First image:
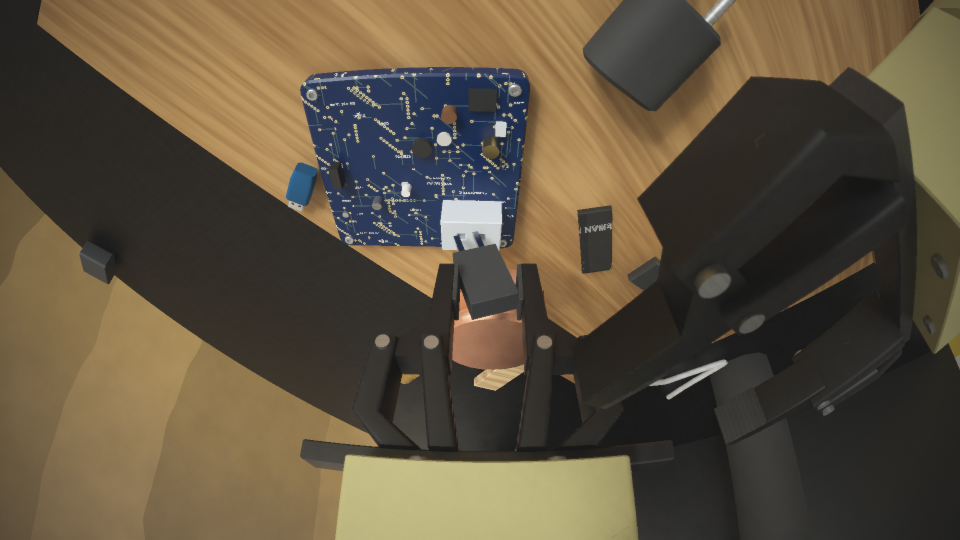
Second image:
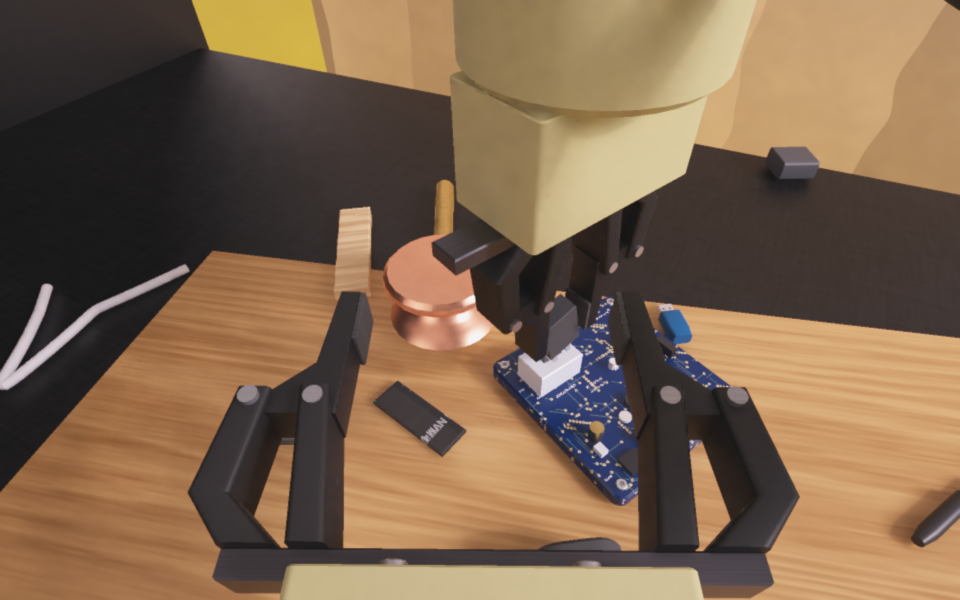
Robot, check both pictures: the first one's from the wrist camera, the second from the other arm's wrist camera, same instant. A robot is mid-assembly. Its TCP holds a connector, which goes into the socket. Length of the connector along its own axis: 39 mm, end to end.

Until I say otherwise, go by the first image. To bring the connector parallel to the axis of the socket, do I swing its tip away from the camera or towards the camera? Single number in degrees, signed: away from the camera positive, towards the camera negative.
-5.8
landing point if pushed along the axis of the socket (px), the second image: (559, 358)
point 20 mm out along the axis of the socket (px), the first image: (469, 274)

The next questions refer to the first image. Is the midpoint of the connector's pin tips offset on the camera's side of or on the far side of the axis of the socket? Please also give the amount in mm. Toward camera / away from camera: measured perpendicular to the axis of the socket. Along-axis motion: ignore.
camera's side, 4 mm

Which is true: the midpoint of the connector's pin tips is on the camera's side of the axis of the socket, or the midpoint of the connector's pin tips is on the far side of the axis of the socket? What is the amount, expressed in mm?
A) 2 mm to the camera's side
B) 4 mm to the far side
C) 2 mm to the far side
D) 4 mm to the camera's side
D
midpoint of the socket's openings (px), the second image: (550, 355)
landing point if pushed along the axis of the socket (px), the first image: (466, 230)
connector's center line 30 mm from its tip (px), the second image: (555, 323)

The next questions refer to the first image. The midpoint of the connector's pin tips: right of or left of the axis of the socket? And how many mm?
left, 2 mm

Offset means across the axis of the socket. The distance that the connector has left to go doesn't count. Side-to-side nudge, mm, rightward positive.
2 mm
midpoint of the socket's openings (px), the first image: (471, 237)
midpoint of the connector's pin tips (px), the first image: (465, 235)

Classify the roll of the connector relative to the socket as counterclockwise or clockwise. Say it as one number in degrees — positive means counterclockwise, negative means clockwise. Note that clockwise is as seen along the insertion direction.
2.2
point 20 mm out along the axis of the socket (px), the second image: (553, 326)
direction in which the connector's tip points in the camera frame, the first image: [-0.28, -0.68, 0.68]
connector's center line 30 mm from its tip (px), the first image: (487, 287)
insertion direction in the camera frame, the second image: [0.02, 0.72, 0.70]
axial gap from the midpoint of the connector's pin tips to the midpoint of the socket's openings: 3 mm
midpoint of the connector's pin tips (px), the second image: (560, 354)
